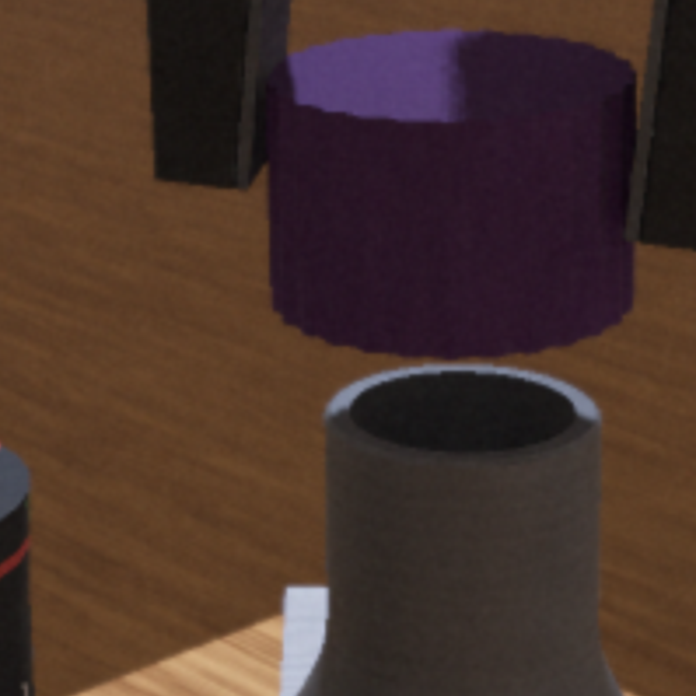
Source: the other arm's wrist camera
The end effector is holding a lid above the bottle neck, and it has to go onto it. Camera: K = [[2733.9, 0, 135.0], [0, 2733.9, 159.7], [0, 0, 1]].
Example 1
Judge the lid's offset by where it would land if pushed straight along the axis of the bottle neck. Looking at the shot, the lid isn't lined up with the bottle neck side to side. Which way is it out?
Left

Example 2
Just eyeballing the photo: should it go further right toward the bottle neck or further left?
It should go further right.
